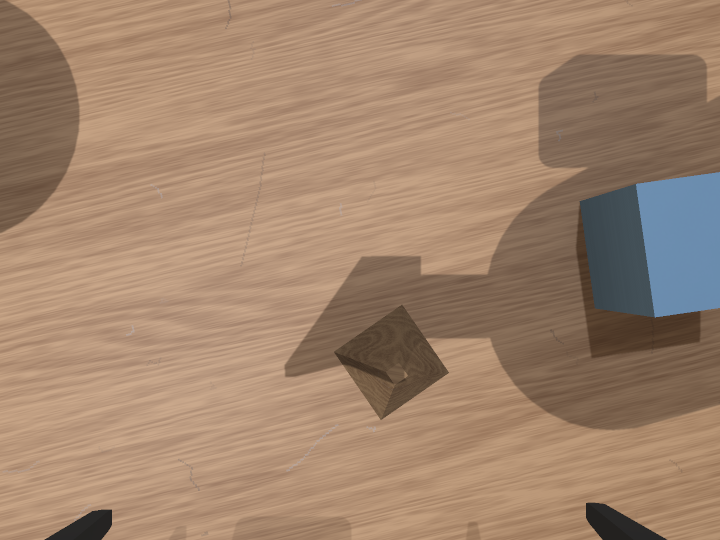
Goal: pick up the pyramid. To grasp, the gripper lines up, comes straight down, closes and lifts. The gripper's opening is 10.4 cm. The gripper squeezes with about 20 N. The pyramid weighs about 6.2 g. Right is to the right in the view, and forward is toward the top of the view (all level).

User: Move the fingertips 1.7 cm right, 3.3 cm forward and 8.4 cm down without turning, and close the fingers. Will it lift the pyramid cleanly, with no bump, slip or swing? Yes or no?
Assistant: No

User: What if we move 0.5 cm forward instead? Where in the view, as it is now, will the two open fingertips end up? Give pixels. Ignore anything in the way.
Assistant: [112, 494] and [585, 488]

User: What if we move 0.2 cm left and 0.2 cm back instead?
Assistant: [103, 524] and [577, 517]

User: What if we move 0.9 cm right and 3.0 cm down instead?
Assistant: [194, 467] and [571, 462]

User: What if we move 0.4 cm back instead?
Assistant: [112, 533] and [585, 526]
